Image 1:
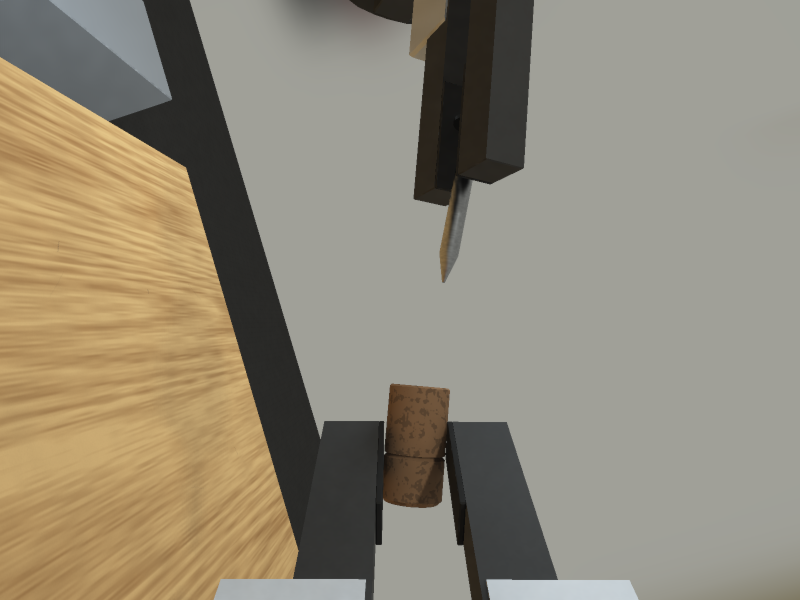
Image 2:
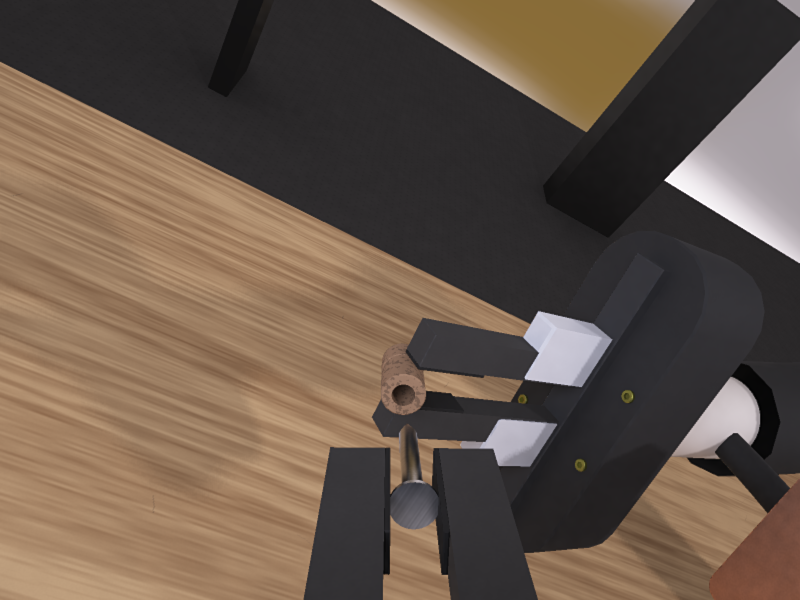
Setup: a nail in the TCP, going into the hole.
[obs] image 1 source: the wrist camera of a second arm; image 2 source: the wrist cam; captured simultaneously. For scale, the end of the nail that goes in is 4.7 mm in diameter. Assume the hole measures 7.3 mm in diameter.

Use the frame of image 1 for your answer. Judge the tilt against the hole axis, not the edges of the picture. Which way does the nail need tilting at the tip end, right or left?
Right
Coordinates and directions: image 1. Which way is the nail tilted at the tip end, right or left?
Left
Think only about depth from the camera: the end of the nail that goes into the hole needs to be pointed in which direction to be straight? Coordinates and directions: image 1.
Away from the camera
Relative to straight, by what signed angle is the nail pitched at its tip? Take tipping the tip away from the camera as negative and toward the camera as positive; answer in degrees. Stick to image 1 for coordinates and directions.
+3°
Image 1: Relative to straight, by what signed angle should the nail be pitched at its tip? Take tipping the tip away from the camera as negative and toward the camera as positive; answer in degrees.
-3°
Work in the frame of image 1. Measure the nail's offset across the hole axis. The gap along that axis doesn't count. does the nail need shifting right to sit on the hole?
no
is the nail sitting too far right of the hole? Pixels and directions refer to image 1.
yes
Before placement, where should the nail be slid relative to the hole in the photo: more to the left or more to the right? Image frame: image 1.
It should be slid more to the left.
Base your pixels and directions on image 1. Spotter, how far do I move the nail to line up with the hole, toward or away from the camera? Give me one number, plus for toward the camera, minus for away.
+1.4 mm
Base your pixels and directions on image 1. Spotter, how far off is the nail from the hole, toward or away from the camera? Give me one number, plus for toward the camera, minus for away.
-1.4 mm
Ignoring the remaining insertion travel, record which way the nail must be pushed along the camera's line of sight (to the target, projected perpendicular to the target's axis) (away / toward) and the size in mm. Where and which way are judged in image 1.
Toward, 1.4 mm
